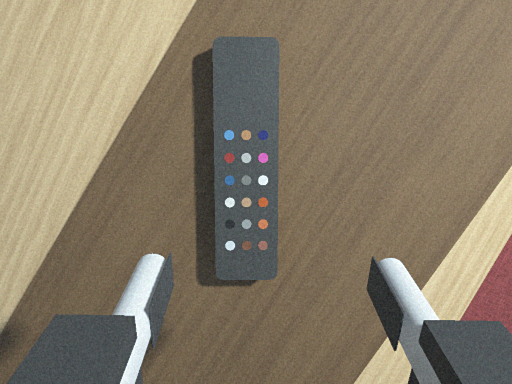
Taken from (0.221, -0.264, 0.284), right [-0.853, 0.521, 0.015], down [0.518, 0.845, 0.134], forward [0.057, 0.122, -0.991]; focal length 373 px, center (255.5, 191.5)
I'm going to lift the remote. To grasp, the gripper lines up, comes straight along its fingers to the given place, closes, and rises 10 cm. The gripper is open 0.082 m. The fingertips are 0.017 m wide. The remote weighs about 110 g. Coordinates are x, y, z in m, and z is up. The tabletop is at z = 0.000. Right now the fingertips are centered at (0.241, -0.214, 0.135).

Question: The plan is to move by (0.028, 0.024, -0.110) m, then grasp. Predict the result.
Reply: The fingers miss it, and close on air.

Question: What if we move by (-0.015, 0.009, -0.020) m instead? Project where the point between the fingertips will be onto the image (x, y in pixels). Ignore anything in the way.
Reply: (306, 255)

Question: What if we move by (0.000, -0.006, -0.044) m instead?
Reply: (260, 233)

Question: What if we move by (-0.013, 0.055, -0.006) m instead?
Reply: (357, 353)

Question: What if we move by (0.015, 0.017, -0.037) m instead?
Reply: (260, 288)

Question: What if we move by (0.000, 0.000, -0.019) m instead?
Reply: (269, 257)

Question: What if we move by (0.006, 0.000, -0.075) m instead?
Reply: (256, 234)

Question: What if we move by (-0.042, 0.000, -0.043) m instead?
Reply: (335, 202)

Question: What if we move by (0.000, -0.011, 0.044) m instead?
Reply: (260, 292)
